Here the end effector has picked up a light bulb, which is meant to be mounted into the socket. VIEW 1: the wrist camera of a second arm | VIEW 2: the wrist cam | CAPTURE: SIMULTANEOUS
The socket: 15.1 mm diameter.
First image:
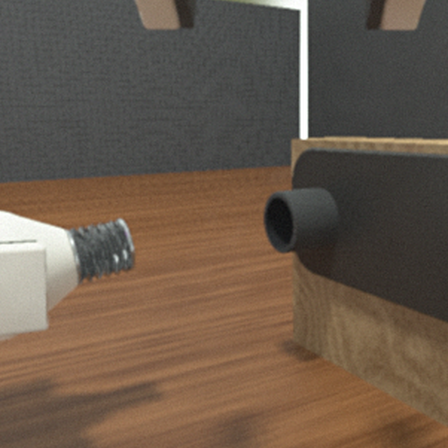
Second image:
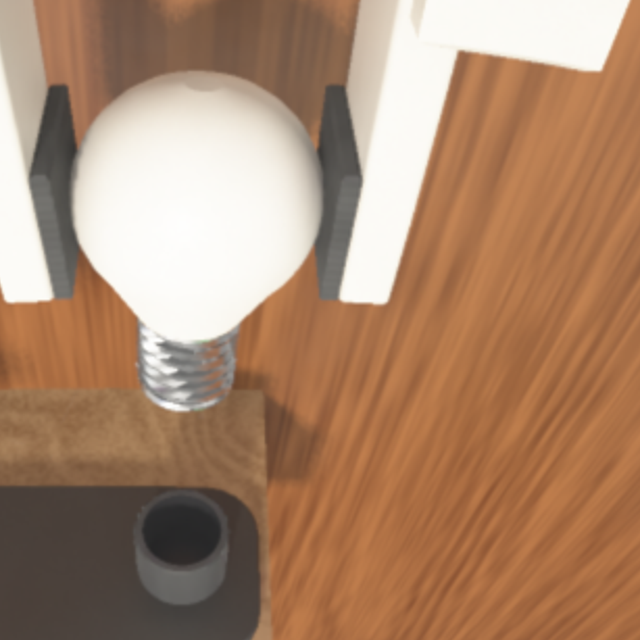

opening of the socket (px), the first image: [279, 222]
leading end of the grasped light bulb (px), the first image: [127, 244]
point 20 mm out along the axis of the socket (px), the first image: [217, 230]
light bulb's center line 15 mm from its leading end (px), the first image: [64, 258]
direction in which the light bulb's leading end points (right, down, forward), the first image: [0.85, -0.22, 0.48]
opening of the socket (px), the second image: [181, 529]
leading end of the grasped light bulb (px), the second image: [185, 378]
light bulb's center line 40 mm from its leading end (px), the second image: [200, 130]
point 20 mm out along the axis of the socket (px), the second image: [181, 474]
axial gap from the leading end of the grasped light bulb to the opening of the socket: 4.5 cm
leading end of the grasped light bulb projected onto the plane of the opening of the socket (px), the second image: [183, 526]
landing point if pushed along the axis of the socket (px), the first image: [278, 225]

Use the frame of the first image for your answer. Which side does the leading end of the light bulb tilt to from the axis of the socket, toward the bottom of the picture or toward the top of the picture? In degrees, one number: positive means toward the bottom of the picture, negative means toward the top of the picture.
-5.6

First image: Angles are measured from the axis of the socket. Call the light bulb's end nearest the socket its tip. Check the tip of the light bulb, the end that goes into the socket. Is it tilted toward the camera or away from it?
Toward the camera
